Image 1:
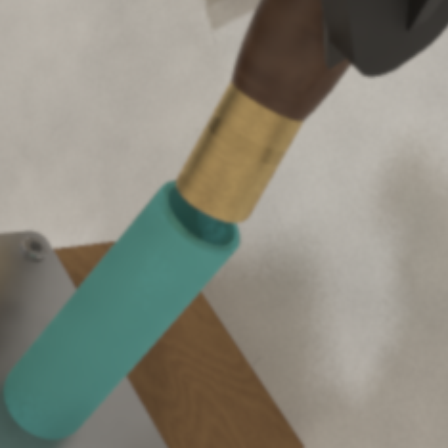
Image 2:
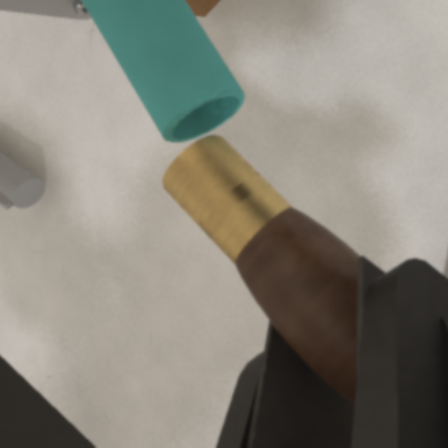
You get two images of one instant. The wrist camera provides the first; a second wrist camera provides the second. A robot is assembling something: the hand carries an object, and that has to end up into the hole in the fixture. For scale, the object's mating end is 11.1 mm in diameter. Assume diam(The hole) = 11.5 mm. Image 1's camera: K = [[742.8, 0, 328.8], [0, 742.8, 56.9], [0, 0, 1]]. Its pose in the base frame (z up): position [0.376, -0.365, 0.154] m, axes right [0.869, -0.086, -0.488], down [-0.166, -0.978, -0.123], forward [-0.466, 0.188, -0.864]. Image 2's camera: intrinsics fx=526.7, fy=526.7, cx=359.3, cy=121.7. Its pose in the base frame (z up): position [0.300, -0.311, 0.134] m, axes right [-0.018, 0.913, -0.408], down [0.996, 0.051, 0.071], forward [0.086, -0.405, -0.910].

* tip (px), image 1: [211, 199]
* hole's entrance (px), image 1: [202, 214]
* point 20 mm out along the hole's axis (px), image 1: [287, 113]
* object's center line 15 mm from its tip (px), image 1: [266, 103]
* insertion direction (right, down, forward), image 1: [-0.63, 0.74, 0.25]
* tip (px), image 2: [192, 161]
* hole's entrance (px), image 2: [206, 118]
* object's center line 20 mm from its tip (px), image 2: [287, 258]
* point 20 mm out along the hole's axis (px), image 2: [273, 226]
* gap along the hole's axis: 5.8 mm
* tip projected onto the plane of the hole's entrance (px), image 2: [173, 129]
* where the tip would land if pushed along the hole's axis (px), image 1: [186, 229]
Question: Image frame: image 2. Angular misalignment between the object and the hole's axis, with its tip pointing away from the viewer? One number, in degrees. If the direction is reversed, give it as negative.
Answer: 6
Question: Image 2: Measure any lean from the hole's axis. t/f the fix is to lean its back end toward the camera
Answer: false
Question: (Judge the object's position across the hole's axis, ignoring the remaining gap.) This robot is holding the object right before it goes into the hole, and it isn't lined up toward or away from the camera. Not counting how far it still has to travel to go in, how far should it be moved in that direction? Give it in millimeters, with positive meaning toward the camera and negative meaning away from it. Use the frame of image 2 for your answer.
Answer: -2.7 mm
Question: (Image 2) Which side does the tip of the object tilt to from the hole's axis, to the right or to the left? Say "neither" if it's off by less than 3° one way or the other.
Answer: left
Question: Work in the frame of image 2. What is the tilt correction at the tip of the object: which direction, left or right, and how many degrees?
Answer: Right, 12°
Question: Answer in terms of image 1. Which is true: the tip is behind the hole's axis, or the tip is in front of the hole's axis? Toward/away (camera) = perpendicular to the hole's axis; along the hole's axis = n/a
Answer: in front
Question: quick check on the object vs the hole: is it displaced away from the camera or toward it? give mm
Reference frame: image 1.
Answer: toward the camera, 5.7 mm
